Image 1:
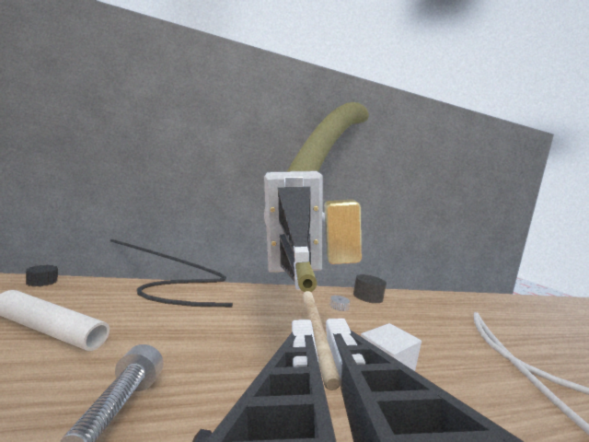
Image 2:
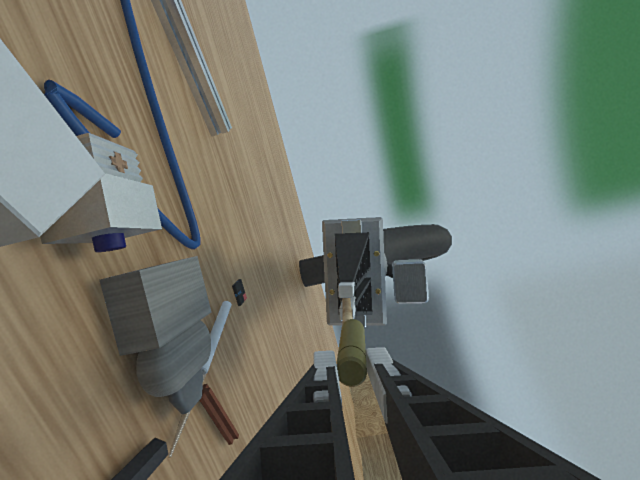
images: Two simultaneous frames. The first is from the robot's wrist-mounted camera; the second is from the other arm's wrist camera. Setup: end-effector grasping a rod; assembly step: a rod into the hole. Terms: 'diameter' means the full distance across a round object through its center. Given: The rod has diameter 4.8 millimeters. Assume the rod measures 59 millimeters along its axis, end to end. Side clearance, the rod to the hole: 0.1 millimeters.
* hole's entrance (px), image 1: (307, 283)
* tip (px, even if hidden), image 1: (307, 295)
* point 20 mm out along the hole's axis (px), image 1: (311, 298)
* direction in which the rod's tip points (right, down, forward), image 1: [-0.07, -0.15, 0.99]
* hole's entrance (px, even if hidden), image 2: (352, 330)
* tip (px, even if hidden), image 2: (347, 324)
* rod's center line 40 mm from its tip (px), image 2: (346, 299)
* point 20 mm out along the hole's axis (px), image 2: (353, 315)
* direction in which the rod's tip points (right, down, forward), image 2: [-0.07, 0.10, -0.99]
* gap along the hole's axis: 10 mm
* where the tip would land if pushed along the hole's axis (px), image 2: (347, 332)
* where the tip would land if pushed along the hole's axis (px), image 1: (305, 288)
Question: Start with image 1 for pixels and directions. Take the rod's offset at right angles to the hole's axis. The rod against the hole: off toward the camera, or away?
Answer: away
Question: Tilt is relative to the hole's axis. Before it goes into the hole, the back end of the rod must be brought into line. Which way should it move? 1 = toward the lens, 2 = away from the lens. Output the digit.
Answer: 1
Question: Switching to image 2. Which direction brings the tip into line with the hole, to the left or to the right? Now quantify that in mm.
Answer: right, 2 mm
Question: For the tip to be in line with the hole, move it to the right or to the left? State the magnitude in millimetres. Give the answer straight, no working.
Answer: right, 2 mm
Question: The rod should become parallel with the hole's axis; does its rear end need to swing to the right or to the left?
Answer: right
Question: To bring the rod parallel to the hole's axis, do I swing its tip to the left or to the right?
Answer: left
